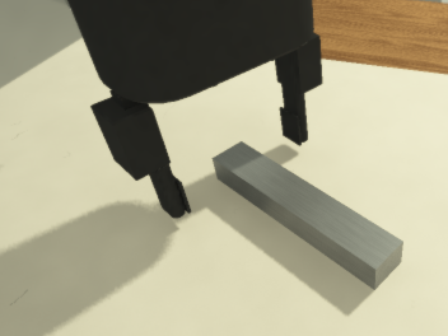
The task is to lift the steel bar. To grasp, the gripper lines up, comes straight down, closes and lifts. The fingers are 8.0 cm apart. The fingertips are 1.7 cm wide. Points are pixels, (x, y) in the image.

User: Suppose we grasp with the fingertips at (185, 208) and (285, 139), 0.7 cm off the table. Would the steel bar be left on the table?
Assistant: No.
